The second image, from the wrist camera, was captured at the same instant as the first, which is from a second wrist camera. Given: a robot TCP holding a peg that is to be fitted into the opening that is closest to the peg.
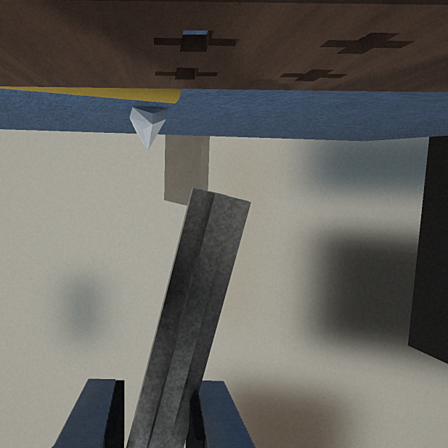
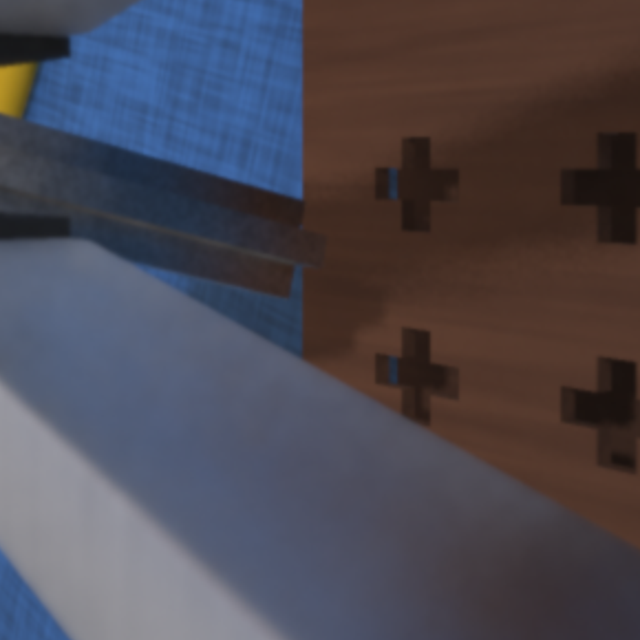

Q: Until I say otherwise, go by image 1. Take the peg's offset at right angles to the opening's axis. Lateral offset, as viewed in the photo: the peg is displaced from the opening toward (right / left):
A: Right

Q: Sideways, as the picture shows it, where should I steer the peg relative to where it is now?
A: Further left

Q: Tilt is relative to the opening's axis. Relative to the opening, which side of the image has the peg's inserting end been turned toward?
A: Right

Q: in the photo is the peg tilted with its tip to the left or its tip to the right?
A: right

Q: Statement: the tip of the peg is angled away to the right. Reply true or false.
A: true
